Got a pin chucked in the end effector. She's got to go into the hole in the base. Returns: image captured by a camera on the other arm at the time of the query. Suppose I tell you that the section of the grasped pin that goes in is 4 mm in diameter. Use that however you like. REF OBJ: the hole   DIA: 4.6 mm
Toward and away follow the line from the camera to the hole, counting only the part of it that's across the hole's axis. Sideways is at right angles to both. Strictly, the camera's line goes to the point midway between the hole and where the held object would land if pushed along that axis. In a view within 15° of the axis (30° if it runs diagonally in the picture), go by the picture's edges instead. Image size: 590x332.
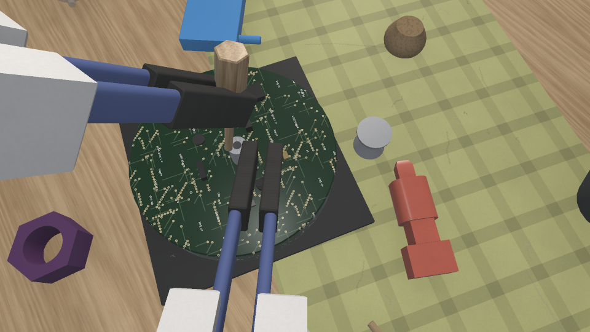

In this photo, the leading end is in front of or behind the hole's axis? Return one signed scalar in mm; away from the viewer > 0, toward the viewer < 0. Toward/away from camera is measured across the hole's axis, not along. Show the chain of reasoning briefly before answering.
Leading end at x=228, y=148, hole at x=237, y=145
Gap along the axis ≈ 8.5 mm
Pushed straight in, it lands at x=231, y=155
Its miss has a component of 7.4 px toward the viewer
Scale that way ≈ 1.73 px/mm
Offset = 7.4 / 1.73 = 4.3 mm
Final answer: -4.3
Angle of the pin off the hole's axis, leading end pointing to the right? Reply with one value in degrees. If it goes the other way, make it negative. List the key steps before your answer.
Leading end at x=228, y=148
50 mm back along its center line: x=231, y=73
If it were straight, that would be at x=205, y=91
The difference has a component of 30.4 px to the right
At about 2.69 px/mm, that's 30.4 / 2.69 = 11.3 mm
Its top leans asin(11.3 / 50) = 13° that way, so its leading end points to the left
Final answer: -13
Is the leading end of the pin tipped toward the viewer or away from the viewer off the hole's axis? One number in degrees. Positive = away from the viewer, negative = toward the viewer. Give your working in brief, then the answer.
Leading end at x=228, y=148
50 mm back along its center line: x=231, y=73
If it were straight, that would be at x=205, y=91
The difference has a component of 12.3 px away from the viewer
At about 2.23 px/mm, that's 12.3 / 2.23 = 5.5 mm
Its top leans asin(5.5 / 50) = 6° that way, so its leading end points toward the viewer
Final answer: -6
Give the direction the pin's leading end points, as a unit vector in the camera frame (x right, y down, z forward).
[-0.17, 0.53, 0.83]
